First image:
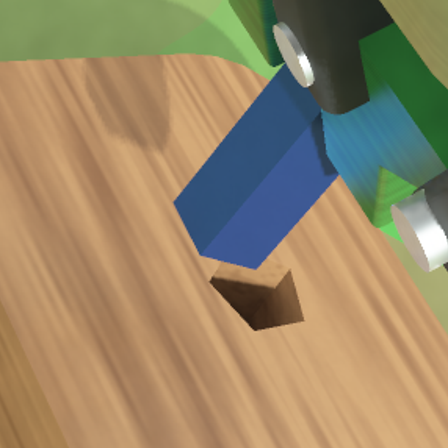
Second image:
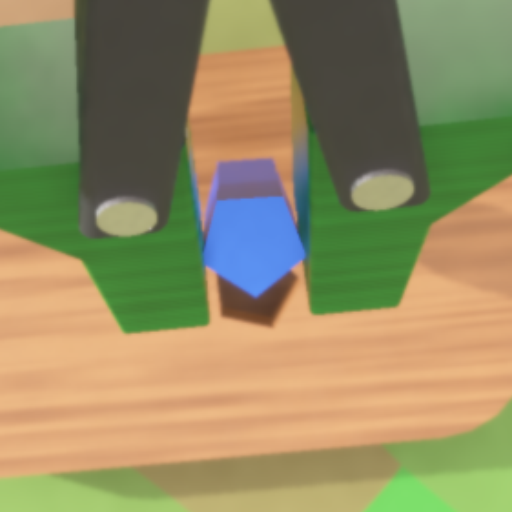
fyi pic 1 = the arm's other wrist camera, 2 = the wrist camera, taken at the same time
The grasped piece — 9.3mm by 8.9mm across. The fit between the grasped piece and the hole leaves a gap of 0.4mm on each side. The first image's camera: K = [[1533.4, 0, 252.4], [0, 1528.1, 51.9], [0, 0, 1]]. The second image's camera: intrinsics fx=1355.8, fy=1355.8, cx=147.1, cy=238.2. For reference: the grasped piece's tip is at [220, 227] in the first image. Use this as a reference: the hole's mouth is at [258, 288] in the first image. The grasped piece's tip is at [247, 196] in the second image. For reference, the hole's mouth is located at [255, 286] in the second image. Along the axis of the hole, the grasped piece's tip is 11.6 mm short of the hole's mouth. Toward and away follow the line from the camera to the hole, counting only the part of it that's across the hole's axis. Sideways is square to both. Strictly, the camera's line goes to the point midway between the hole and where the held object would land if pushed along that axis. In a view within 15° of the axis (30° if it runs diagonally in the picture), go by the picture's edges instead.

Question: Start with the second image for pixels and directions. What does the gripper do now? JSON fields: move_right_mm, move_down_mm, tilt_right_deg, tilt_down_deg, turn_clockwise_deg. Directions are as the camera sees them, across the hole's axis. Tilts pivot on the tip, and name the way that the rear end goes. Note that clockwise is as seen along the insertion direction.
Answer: {"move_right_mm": 1.2, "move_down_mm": 11.2, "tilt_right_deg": 0, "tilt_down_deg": -5, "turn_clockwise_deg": -20}
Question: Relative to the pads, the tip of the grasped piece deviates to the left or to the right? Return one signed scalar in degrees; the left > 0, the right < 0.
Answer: -1
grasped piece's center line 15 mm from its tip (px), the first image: [313, 116]
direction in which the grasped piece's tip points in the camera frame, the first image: [-0.53, 0.68, 0.51]
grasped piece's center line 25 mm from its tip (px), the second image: [252, 239]
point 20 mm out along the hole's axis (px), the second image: [259, 311]
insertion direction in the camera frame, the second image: [0.06, -0.09, 0.99]
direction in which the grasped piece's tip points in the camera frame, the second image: [0.06, -0.18, 0.98]
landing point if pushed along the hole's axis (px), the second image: [245, 190]
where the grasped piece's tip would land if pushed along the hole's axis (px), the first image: [165, 305]
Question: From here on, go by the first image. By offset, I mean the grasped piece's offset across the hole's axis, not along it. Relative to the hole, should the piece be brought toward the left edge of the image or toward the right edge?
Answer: It should be brought toward the right edge.
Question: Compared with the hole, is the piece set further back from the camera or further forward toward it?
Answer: Further forward
